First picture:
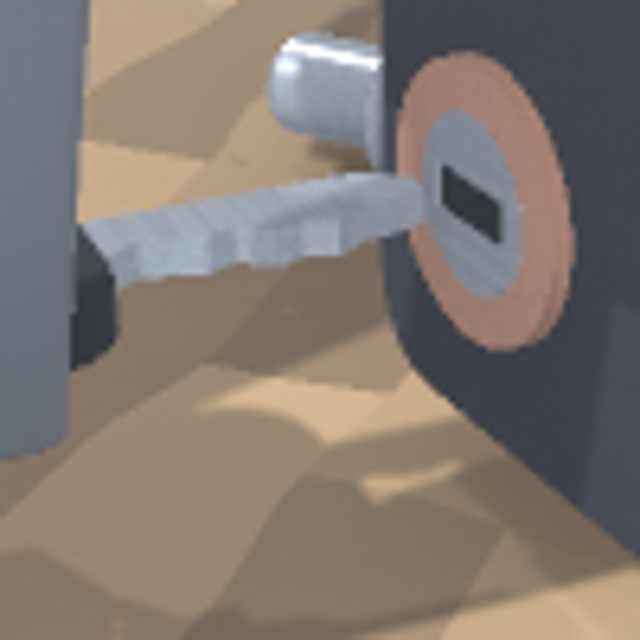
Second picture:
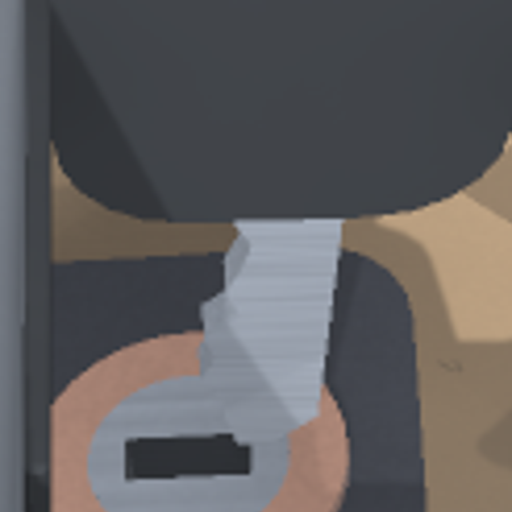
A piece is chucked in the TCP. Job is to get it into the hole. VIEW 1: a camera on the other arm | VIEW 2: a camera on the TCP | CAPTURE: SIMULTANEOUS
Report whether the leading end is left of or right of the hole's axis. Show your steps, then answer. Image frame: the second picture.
Leading end at [253, 426], hole at [188, 456]
Gap along the axis ≈ 1.8 mm
Pushed straight in, it lands at [255, 440]
Its miss has a component of 69.3 px right
Scale that way ≈ 14.49 px/mm
Offset = 69.3 / 14.49 = 4.8 mm
Answer: right

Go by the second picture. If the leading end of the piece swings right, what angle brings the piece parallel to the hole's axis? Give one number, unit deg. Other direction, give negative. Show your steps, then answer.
Leading end at [253, 426]
30 mm back along its center line: [280, 141]
If it were straight, that would be at [210, 154]
The difference has a component of 71.3 px right
At about 16.93 px/mm, that's 71.3 / 16.93 = 4.2 mm
Its tail end leans asin(4.2 / 30) = 8° that way, so its leading end points left
Answer: 8

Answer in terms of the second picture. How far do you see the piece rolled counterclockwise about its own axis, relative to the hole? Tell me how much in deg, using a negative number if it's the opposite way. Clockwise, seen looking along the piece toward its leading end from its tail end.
3

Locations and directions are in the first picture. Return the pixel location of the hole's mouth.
[471, 204]

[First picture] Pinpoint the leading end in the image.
[418, 199]

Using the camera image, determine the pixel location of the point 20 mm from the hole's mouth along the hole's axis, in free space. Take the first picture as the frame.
[223, 263]

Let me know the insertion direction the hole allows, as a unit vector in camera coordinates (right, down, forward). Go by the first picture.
[0.84, -0.21, 0.50]

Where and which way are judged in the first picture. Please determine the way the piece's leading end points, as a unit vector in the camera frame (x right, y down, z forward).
[0.90, -0.18, 0.38]

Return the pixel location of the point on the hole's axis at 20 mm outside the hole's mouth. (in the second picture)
[154, 290]

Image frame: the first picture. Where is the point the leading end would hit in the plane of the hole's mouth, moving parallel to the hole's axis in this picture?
[438, 195]

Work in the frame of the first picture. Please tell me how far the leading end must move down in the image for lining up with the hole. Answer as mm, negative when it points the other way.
1.2

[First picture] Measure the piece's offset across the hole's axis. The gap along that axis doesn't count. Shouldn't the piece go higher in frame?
No

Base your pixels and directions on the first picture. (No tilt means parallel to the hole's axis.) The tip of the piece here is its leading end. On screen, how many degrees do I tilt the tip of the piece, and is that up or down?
2°, up
